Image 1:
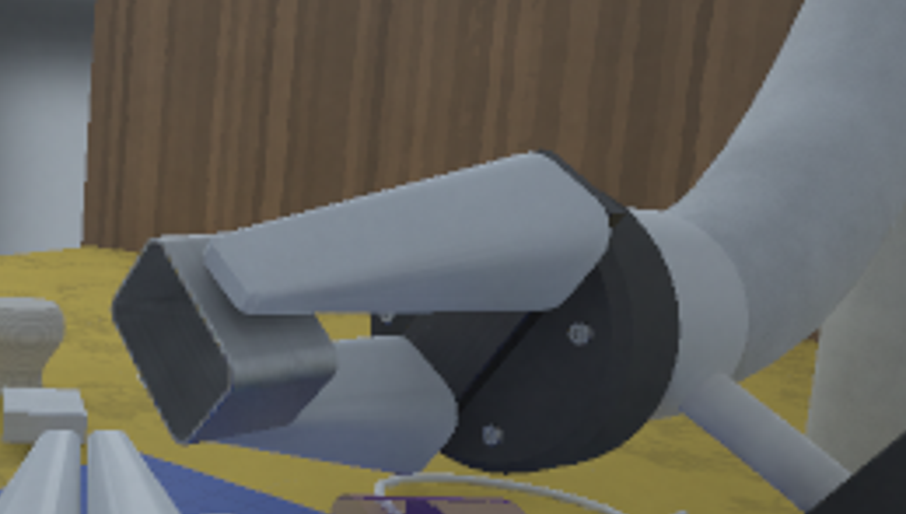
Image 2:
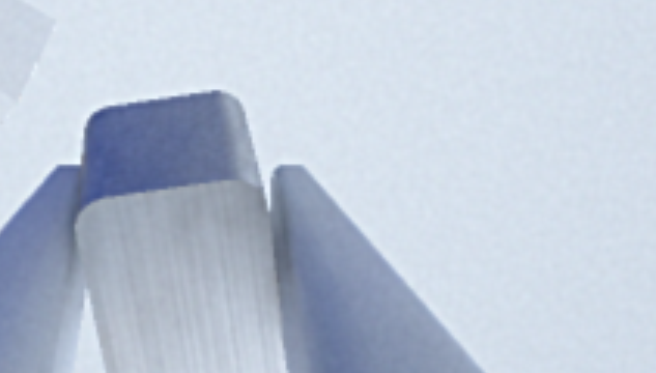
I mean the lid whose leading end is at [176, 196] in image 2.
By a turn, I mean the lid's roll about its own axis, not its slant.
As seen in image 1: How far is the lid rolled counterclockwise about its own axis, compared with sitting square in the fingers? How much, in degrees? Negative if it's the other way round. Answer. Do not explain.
-8

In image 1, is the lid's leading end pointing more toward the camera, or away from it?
toward

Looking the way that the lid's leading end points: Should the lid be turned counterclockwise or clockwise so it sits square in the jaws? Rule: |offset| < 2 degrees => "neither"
clockwise
